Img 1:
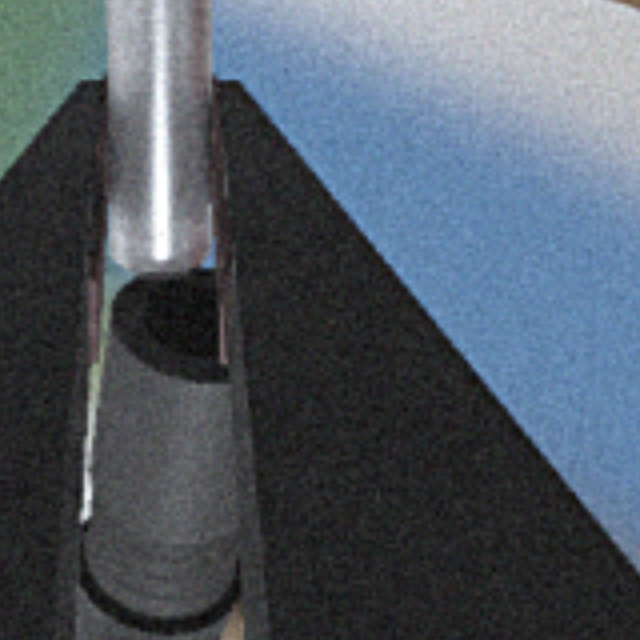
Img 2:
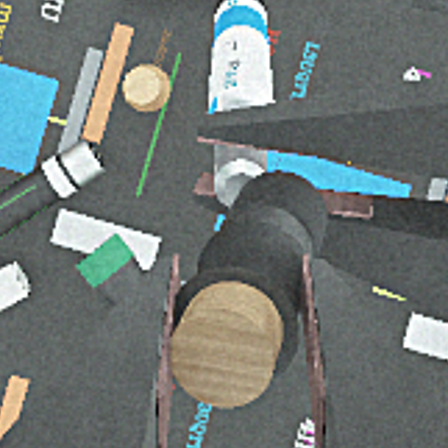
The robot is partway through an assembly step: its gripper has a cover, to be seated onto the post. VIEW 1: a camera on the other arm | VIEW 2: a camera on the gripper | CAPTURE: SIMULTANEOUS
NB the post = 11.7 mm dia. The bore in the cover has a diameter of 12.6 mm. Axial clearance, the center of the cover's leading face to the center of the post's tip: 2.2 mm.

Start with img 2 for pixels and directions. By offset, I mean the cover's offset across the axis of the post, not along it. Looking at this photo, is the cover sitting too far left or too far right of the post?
It's sitting too far right.
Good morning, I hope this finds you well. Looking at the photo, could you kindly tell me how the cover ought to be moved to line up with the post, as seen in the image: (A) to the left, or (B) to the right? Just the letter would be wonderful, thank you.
A
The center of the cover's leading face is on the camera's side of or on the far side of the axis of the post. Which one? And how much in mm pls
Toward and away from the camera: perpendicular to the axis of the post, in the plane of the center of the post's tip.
Far side, 5.2 mm
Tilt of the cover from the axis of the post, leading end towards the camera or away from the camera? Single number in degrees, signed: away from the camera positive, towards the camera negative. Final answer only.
9
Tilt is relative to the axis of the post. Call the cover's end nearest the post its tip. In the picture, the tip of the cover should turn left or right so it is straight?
left
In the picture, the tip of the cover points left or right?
right
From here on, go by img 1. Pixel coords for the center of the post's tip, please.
(160, 265)
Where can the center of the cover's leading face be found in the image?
(198, 319)
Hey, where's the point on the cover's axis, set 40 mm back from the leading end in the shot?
(154, 588)
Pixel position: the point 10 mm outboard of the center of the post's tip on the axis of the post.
(161, 344)
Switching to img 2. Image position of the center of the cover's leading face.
(280, 214)
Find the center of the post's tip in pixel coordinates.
(241, 189)
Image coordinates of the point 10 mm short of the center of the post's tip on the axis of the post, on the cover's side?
(241, 210)
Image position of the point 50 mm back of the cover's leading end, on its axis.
(240, 310)
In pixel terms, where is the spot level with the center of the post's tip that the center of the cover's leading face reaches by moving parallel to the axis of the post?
(279, 210)
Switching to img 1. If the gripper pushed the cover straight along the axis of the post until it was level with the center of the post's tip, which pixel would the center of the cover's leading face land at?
(198, 300)
